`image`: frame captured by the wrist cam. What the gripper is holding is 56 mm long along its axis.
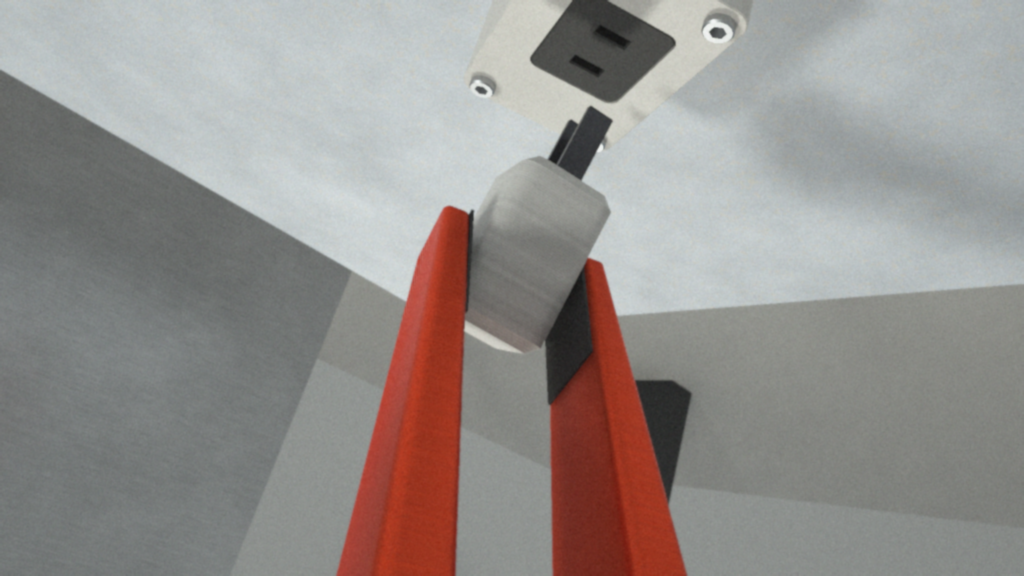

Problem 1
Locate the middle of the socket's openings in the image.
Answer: (599, 52)

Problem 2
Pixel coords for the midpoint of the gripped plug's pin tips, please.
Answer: (590, 119)

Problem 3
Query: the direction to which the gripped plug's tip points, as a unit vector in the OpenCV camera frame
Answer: [0.46, -0.87, 0.16]

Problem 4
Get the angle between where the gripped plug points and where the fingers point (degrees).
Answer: 46 deg

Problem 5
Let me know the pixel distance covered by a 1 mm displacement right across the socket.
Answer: 4.3

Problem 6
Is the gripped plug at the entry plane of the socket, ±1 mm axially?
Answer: no

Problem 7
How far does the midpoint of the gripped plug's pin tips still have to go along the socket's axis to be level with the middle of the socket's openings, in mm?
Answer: 15.8 mm

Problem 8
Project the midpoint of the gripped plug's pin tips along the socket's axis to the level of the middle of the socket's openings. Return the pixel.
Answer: (606, 65)

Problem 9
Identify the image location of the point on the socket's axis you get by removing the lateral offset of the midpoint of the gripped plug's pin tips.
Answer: (582, 107)

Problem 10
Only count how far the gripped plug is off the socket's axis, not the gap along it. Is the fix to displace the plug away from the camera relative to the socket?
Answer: No

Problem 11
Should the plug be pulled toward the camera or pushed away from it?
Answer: pulled

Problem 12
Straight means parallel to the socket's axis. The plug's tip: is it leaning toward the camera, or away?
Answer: toward

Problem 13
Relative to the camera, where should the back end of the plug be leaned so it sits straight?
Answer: Toward the camera

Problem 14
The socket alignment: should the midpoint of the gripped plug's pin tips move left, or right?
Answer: left

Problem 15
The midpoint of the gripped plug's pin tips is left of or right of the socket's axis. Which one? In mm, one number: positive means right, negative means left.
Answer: 2.6

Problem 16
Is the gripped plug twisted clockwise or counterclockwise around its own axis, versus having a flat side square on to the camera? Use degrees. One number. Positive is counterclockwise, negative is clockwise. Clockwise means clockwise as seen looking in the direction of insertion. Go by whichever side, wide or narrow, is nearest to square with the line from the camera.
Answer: -12

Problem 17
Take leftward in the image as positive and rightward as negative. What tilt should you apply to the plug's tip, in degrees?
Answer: 11°

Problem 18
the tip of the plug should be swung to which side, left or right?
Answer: left
